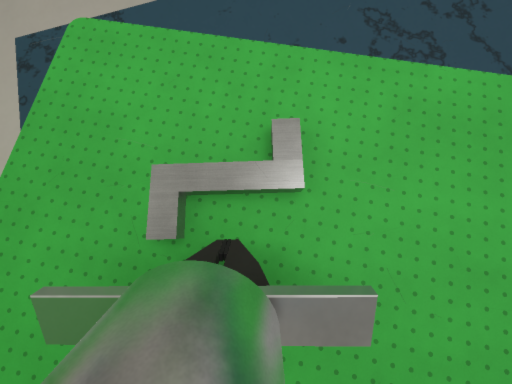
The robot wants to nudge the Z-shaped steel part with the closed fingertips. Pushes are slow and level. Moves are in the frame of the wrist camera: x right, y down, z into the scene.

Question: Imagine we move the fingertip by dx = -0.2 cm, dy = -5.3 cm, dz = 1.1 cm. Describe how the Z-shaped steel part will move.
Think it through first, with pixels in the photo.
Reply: The push goes from (228, 242) to (226, 166).
In the photo, it goes mostly up.
The center of mass is at (228, 178).
The push's line passes through the center of mass.
Pushing up, through the center of mass, slides it with almost no turn.
Answer: It slides along with almost no turn.
